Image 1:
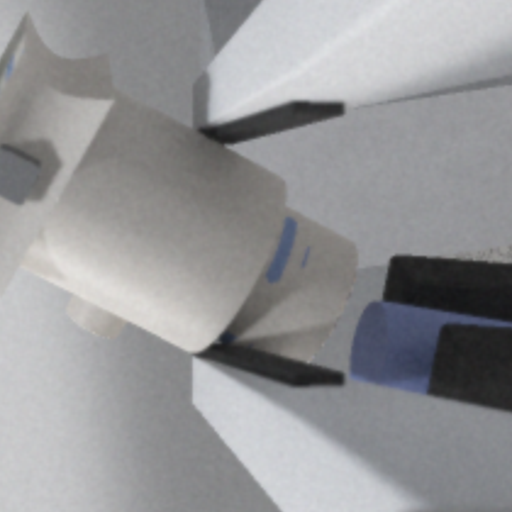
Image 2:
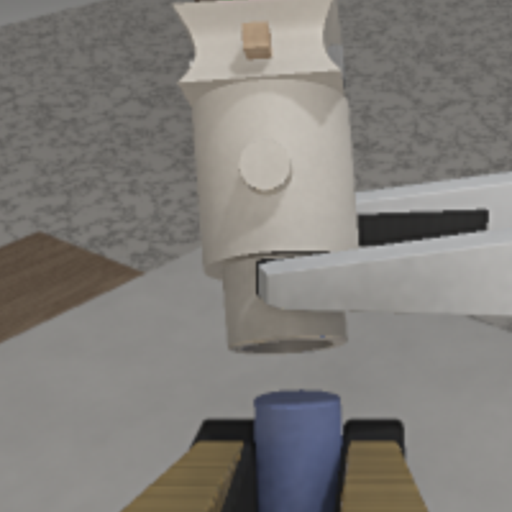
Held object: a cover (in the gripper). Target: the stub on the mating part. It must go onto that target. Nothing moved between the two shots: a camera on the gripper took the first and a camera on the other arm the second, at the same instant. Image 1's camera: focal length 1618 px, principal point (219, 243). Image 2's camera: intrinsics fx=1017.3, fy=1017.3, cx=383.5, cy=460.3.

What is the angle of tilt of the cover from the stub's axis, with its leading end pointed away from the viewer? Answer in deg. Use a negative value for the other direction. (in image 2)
-17
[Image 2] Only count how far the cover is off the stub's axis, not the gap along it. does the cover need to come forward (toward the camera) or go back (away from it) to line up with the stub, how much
forward, 3.7 mm
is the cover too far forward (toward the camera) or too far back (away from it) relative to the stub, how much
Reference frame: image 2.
too far back, 3.7 mm
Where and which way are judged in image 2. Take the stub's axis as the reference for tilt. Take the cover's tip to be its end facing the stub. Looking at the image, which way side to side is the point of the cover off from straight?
Right
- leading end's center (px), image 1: (318, 307)
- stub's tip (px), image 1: (367, 352)
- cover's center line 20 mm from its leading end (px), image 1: (154, 221)
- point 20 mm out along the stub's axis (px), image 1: (187, 324)
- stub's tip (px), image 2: (297, 399)
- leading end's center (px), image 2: (288, 346)
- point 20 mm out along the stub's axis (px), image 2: (293, 241)
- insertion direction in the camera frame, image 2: [0.00, 0.96, 0.28]
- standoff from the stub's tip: 6.2 mm
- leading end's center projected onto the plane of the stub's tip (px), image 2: (289, 392)
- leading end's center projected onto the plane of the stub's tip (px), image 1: (373, 316)
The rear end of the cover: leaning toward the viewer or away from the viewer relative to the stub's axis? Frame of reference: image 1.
toward
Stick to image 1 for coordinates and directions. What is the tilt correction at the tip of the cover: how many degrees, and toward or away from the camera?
2° toward the camera
